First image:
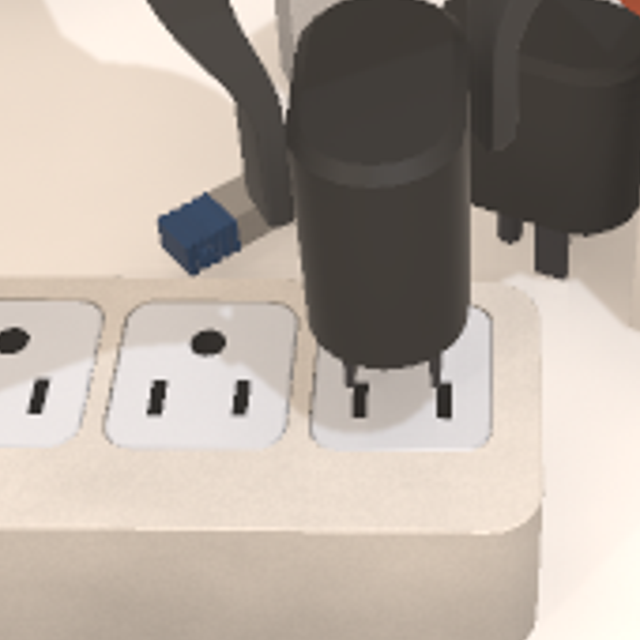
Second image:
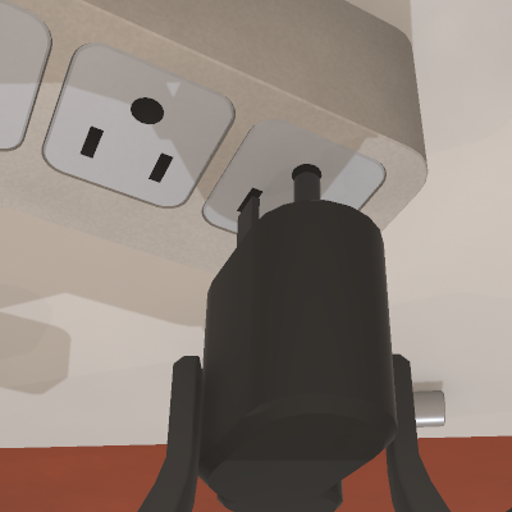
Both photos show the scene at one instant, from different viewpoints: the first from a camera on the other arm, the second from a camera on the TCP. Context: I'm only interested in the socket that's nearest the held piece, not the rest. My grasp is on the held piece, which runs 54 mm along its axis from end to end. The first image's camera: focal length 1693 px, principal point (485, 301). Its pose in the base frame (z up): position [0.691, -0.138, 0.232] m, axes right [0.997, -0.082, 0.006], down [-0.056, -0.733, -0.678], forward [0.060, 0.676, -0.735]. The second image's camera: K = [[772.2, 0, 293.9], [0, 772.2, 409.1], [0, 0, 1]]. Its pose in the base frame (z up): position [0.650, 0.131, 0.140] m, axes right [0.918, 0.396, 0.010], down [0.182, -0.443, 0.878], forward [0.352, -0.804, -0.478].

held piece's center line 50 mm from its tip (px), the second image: (291, 442)
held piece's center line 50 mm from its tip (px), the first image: (379, 96)
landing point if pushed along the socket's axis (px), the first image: (396, 363)
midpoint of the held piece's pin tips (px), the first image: (395, 348)
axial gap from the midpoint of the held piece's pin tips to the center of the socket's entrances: 3.6 mm
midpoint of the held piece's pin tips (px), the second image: (291, 200)
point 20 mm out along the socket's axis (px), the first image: (399, 284)
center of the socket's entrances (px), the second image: (291, 195)
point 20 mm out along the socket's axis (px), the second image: (292, 279)
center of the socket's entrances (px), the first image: (403, 374)
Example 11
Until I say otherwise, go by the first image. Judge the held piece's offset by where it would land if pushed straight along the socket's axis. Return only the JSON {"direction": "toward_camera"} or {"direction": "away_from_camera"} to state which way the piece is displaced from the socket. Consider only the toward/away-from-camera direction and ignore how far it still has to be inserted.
{"direction": "away_from_camera"}
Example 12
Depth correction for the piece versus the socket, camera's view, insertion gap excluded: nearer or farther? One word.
nearer
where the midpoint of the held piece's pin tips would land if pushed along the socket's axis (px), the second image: (291, 186)
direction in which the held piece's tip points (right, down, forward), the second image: [0.00, -0.88, 0.48]
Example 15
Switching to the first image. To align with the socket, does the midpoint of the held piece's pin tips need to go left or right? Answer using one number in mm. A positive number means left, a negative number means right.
-1.0
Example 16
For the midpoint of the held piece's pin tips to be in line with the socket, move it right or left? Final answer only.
right
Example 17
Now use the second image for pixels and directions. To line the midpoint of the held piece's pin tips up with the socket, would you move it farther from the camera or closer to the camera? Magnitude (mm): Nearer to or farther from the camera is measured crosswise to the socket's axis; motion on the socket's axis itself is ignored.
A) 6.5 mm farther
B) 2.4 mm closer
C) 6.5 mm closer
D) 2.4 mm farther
D
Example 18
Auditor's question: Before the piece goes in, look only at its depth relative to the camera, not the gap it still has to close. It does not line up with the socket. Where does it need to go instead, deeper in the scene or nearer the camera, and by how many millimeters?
Deeper in the scene, 2.4 mm
